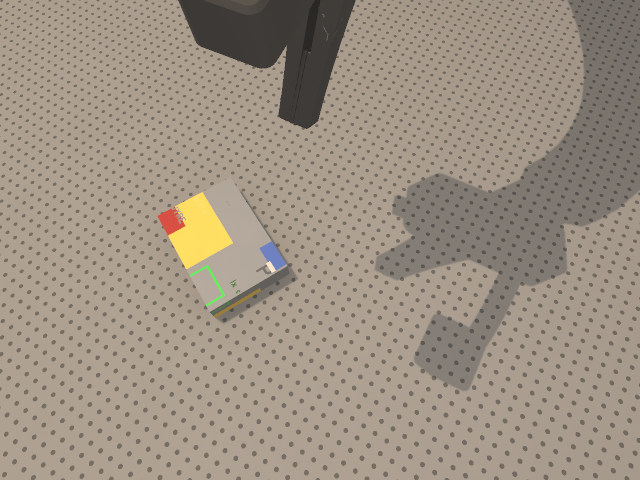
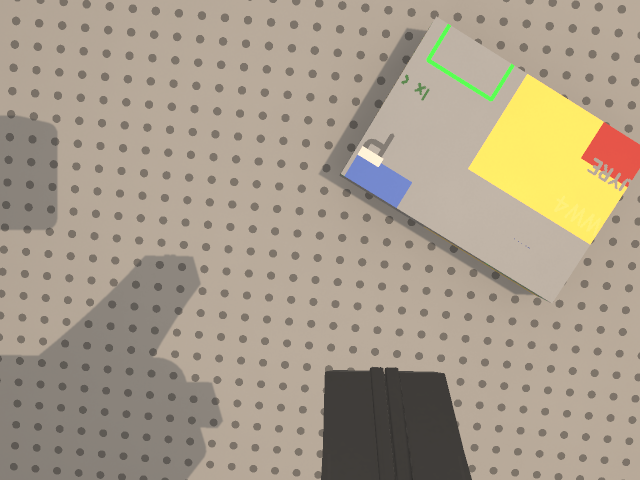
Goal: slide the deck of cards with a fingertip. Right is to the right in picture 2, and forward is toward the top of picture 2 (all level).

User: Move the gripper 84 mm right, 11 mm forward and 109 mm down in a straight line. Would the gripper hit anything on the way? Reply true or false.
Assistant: false
